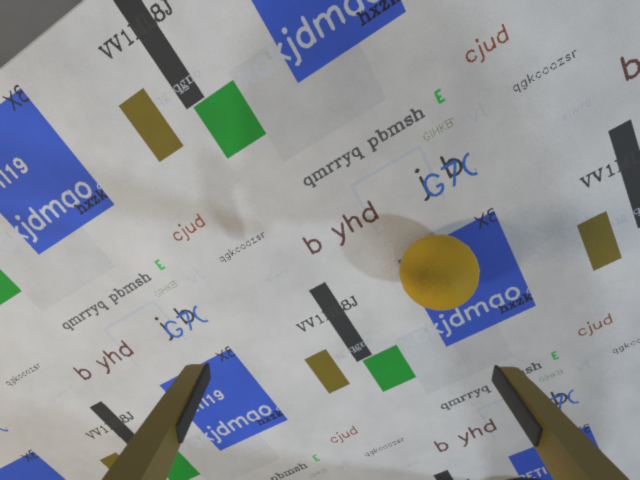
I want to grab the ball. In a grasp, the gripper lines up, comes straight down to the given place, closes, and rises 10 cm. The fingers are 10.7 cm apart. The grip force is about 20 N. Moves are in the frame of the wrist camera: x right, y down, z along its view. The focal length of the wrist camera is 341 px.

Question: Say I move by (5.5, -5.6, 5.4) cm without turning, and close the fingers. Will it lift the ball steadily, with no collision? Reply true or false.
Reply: false

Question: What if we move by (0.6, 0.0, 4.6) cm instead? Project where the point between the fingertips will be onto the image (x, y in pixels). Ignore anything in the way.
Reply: (354, 336)

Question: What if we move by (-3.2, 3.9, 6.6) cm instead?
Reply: (284, 394)

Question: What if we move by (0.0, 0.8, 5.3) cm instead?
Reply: (341, 348)

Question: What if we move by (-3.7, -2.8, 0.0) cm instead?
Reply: (252, 297)

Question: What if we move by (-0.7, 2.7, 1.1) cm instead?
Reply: (332, 428)

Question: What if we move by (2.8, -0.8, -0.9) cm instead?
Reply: (433, 357)

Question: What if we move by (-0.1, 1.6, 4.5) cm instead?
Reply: (341, 368)

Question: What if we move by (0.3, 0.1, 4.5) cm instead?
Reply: (349, 339)
